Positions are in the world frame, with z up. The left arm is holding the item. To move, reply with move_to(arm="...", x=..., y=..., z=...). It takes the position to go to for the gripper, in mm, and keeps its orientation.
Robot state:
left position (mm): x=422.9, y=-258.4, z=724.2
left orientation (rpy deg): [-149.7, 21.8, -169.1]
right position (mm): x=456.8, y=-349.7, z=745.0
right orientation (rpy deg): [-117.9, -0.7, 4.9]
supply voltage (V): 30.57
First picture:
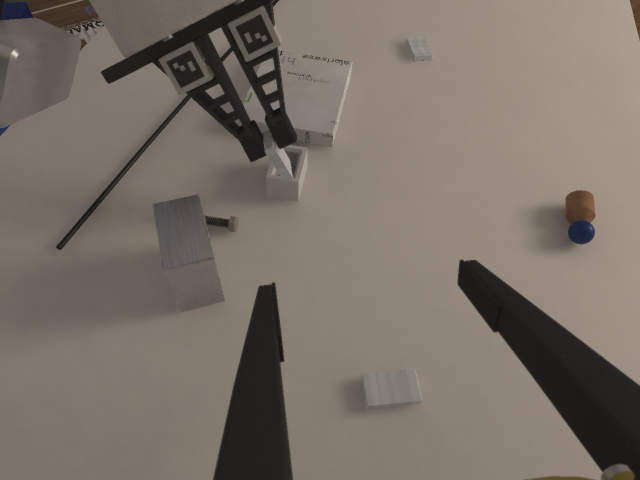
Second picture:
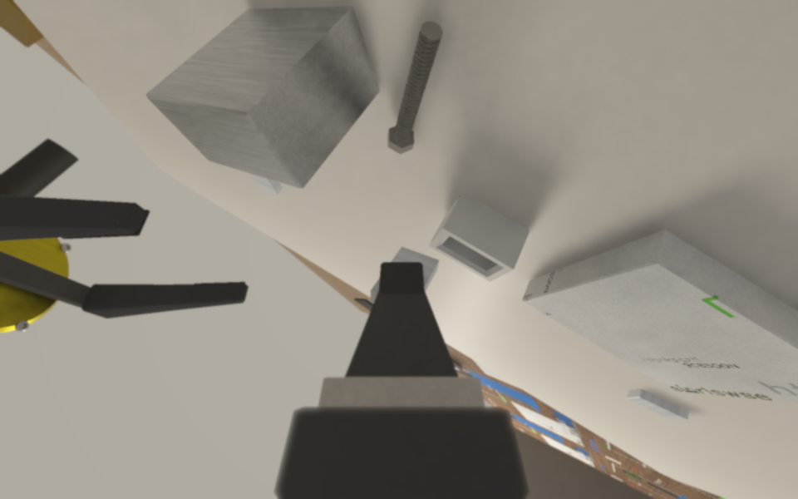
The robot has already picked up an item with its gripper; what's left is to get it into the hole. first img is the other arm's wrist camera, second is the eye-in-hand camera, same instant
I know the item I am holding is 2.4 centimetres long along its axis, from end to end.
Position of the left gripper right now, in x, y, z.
x=422.9, y=-258.4, z=724.2
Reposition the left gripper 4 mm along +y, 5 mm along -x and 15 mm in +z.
move_to(arm="left", x=417.9, y=-254.4, z=739.2)
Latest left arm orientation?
[-149.7, 21.8, -169.1]
